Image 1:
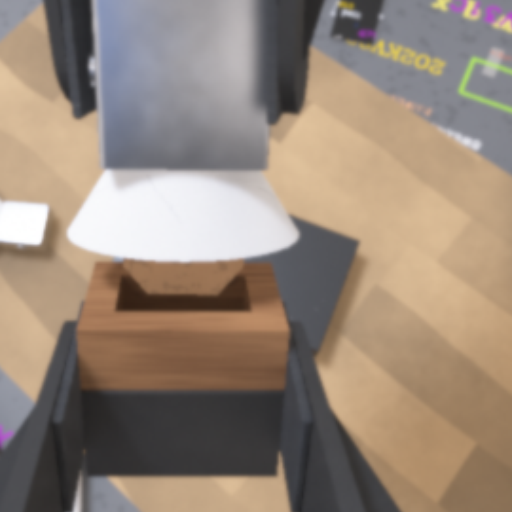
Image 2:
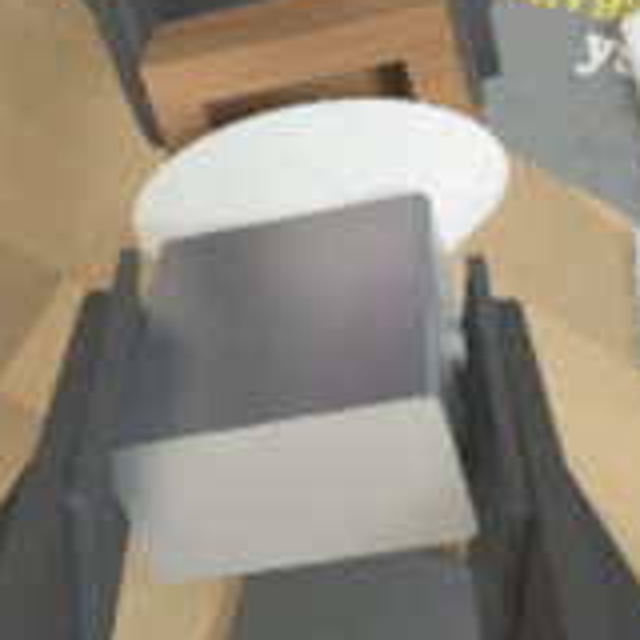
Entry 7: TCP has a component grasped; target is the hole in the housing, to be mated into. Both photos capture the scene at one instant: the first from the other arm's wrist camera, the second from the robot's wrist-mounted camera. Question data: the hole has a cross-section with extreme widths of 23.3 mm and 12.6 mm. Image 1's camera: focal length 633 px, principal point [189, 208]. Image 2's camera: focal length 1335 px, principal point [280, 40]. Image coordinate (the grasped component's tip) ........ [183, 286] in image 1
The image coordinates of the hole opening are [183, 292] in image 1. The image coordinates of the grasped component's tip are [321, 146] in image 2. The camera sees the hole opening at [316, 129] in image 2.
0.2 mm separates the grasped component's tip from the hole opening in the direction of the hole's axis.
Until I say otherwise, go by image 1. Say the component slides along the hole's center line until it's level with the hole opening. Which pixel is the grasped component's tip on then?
[183, 286]
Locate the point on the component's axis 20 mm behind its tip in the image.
[183, 182]
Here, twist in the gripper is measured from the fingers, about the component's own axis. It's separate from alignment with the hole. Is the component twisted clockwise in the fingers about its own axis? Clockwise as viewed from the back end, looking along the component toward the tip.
No
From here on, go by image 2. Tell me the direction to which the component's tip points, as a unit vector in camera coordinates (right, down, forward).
[0.07, -0.44, 0.90]
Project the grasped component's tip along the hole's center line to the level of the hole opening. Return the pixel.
[321, 145]
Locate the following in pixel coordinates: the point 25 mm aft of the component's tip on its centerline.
[310, 279]
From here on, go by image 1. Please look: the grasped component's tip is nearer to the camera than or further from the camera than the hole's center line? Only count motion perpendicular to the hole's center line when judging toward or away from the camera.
Further
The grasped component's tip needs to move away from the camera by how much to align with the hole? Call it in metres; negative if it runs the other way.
-0.0021
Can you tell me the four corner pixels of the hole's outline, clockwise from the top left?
[121, 275], [245, 275], [251, 312], [114, 311]
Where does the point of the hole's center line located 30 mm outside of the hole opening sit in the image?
[184, 130]
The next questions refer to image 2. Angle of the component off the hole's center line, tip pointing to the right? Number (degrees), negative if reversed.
-0.1
